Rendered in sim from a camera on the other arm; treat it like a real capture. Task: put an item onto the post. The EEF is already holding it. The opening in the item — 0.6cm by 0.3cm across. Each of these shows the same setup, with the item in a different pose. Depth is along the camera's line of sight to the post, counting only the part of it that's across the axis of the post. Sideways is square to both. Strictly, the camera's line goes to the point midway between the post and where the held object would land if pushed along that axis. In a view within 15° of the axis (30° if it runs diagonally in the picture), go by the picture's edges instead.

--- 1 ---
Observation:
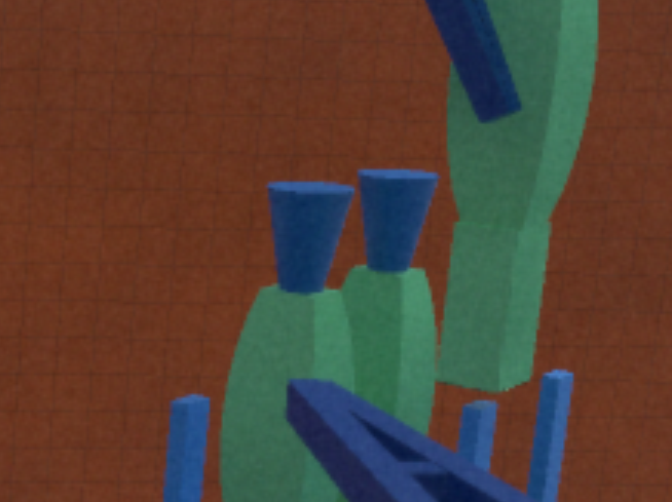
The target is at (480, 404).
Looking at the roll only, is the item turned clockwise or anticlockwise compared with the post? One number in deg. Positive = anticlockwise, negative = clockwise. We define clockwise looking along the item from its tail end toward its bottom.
0
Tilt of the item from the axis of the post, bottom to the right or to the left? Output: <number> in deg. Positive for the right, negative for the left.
0
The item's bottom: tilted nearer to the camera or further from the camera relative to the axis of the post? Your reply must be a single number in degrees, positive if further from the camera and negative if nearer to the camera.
0
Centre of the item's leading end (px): (483, 381)
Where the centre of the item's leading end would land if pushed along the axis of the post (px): (480, 404)

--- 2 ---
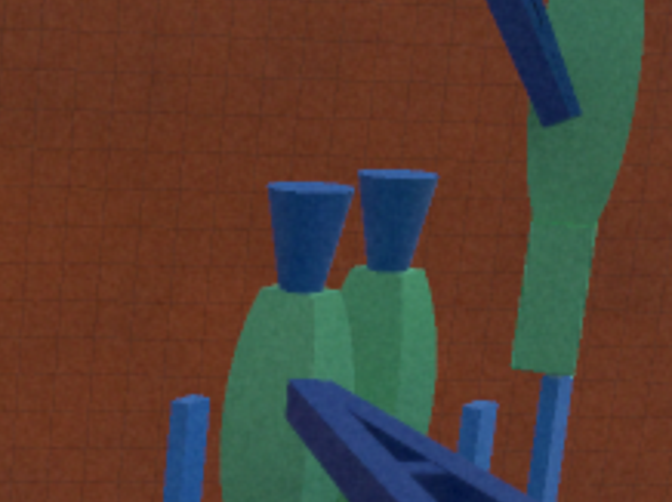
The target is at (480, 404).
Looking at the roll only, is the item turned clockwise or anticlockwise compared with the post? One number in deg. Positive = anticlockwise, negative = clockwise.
18
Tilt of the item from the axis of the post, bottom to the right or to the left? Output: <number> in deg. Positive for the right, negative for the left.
-1
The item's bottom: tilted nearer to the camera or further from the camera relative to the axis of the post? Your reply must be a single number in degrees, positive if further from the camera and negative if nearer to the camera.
3
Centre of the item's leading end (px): (543, 363)
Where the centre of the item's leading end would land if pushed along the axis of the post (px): (542, 374)

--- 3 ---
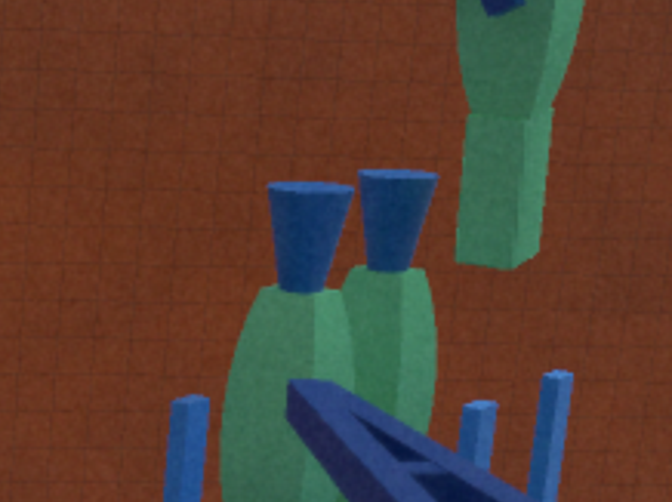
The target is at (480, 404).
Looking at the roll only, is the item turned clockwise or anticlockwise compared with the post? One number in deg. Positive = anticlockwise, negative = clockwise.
3
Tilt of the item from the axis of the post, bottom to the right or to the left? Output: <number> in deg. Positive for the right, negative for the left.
2
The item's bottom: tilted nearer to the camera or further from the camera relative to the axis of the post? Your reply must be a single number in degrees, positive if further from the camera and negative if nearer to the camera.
6
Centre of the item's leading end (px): (496, 258)
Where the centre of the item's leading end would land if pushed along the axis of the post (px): (483, 363)

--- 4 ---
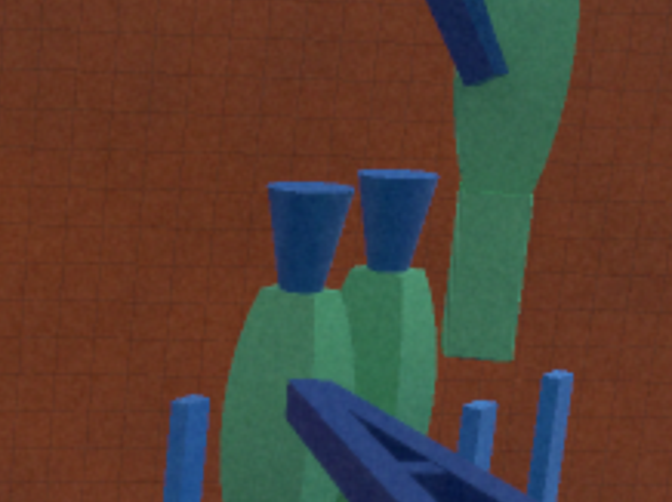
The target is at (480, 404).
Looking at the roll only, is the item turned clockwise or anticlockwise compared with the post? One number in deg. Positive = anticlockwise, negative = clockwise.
24
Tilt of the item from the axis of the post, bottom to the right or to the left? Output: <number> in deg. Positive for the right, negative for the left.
0
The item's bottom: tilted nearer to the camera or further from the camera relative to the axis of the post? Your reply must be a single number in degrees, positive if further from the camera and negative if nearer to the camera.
0
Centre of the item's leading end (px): (475, 351)
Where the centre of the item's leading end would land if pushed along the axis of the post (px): (468, 408)

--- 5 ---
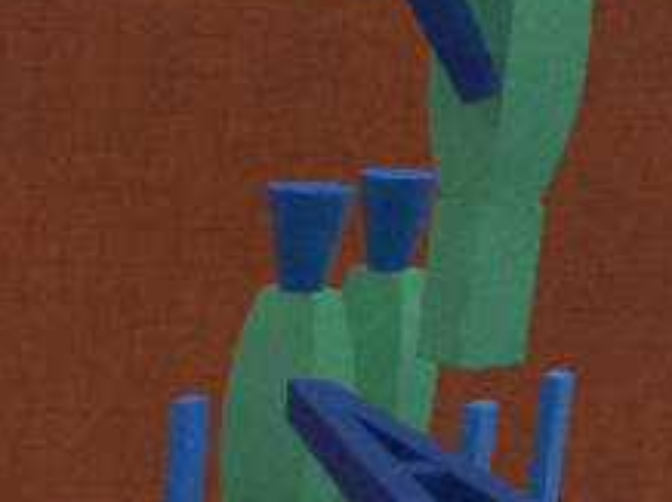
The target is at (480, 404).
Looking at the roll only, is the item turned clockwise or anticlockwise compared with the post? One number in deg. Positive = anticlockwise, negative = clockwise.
-24
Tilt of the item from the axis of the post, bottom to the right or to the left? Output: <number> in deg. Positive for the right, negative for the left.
0
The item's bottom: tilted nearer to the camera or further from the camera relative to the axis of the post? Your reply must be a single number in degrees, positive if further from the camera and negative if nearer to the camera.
-1
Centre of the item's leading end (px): (468, 360)
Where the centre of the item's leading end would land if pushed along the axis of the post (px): (463, 399)

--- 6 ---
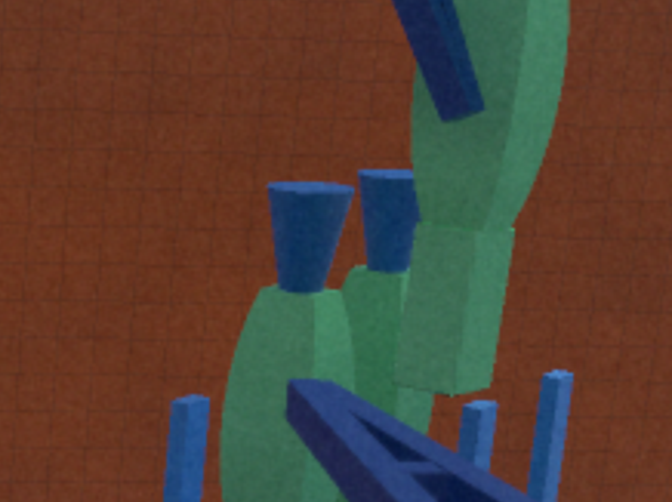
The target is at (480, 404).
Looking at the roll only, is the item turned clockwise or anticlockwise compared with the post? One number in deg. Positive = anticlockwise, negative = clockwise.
-2
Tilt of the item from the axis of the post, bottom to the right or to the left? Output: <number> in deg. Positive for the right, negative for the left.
-2
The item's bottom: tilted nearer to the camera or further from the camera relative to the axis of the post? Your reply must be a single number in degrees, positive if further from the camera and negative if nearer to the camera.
-1
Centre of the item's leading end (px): (441, 386)
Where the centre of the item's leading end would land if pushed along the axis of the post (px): (438, 406)

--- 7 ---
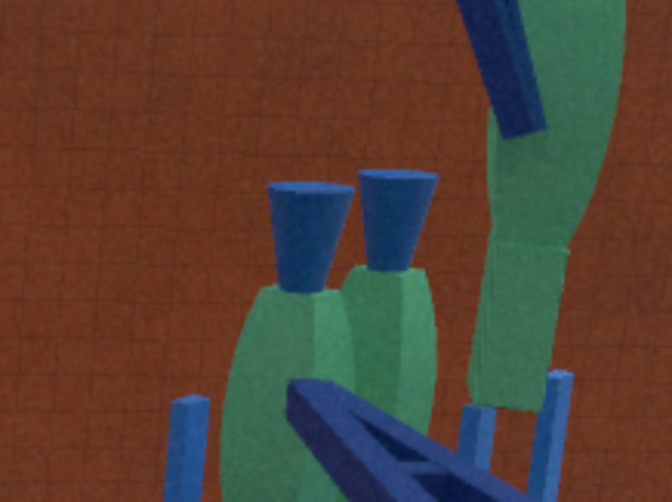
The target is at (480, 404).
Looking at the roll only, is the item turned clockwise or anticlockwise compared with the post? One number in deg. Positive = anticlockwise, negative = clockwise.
27
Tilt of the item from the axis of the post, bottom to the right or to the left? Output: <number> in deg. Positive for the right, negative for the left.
-2
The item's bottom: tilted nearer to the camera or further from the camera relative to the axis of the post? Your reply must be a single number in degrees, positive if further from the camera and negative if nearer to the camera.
3
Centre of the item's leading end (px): (503, 397)
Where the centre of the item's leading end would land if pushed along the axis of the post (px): (501, 409)

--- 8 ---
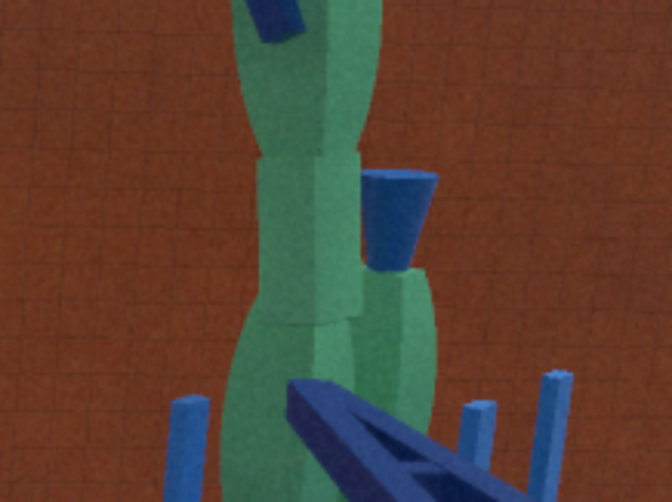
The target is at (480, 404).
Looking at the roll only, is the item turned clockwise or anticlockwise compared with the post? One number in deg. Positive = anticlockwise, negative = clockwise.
-3
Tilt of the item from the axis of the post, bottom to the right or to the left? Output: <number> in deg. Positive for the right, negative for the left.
7
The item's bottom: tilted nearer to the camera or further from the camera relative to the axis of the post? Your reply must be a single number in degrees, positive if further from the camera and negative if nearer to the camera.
-4
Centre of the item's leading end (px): (311, 321)
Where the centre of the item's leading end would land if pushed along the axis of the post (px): (302, 404)
